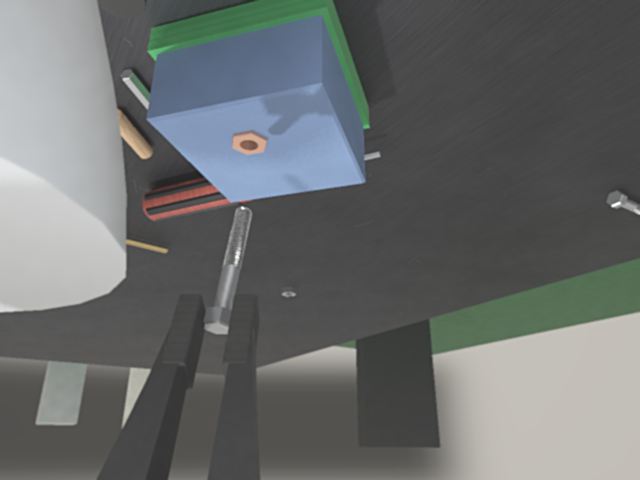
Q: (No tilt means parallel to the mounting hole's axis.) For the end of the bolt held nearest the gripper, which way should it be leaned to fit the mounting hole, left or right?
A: right
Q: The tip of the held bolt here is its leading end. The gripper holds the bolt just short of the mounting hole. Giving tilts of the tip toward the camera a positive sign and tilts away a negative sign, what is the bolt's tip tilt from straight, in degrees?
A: -8°
